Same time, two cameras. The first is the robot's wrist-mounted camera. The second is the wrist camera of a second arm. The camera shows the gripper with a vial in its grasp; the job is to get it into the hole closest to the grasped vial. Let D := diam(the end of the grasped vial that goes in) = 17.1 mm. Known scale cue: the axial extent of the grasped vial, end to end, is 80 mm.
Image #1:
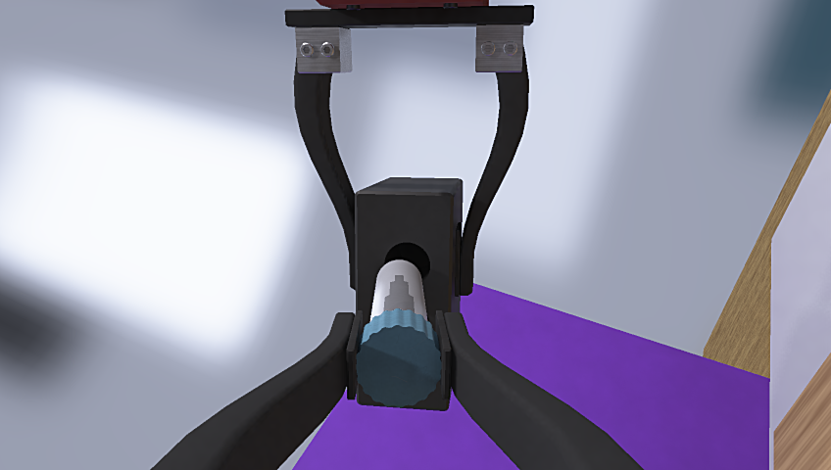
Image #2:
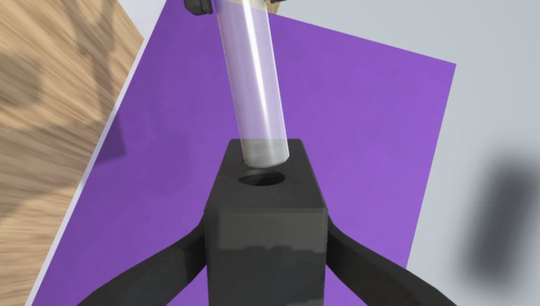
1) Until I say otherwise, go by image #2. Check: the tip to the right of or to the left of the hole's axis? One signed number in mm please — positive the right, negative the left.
2.3

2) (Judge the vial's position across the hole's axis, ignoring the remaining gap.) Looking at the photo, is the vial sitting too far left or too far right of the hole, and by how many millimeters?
Too far right, 2.3 mm

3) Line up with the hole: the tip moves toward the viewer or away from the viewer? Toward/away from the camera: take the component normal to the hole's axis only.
toward

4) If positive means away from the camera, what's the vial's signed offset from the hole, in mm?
+5.3 mm

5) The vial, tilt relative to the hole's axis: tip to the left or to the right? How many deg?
9 degrees right
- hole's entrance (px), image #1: [407, 265]
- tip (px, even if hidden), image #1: [399, 281]
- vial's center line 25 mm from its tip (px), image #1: [399, 300]
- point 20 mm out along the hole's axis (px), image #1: [398, 277]
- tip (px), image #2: [267, 160]
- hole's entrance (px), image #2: [261, 177]
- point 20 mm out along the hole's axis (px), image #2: [260, 124]
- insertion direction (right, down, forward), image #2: [0.00, 0.96, 0.28]
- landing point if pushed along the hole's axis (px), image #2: [267, 172]
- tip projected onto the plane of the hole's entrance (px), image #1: [401, 278]

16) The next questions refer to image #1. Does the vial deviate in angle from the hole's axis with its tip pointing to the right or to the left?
left

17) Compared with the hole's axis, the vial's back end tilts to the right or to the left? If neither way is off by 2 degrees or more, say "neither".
right
